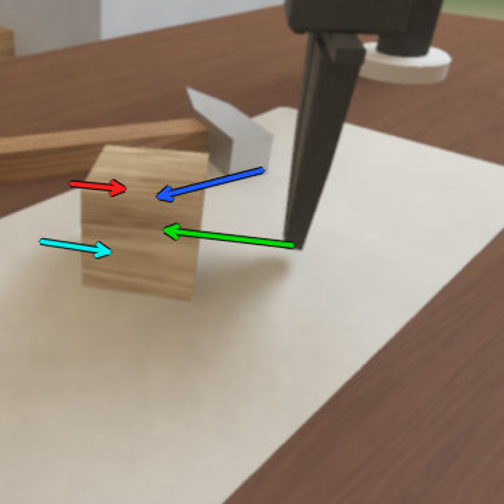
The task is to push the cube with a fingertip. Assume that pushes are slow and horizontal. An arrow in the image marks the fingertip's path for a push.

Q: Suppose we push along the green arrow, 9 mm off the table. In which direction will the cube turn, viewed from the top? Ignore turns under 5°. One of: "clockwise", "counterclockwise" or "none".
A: counterclockwise
